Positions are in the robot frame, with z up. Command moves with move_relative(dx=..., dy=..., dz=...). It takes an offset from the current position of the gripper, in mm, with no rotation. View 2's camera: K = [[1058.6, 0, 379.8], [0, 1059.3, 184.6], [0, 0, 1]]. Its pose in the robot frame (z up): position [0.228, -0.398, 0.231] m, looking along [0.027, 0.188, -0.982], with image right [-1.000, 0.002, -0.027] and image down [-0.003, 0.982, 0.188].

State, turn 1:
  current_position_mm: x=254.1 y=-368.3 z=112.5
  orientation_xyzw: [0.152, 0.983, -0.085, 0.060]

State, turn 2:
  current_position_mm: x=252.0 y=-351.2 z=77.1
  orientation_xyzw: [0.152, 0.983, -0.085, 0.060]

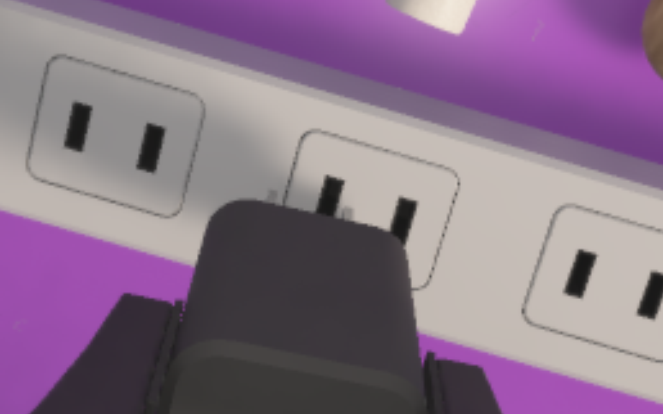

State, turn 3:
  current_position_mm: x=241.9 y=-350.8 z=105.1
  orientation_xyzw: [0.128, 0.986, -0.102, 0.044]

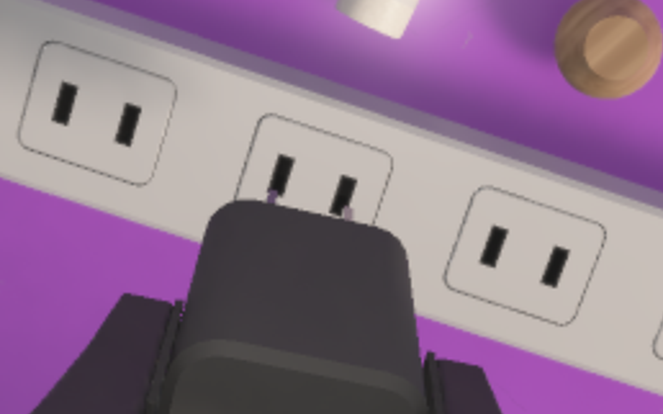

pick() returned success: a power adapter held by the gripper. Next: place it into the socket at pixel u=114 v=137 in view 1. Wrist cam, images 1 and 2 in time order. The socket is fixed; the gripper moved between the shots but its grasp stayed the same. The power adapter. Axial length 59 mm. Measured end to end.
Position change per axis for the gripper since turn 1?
x=-12.2 y=17.5 z=-7.4
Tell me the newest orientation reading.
[0.128, 0.986, -0.102, 0.044]
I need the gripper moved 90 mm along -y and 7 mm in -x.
move_relative(dx=-7.0, dy=-90.0, dz=0.0)
